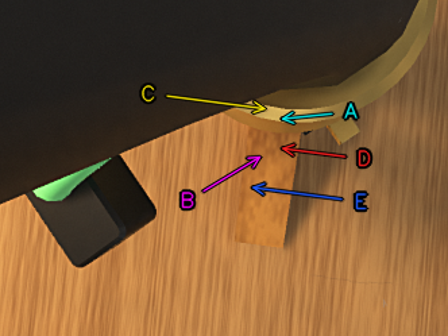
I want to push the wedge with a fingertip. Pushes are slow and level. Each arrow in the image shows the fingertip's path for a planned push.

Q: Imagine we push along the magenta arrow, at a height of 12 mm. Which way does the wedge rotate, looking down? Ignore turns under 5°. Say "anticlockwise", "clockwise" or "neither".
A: anticlockwise
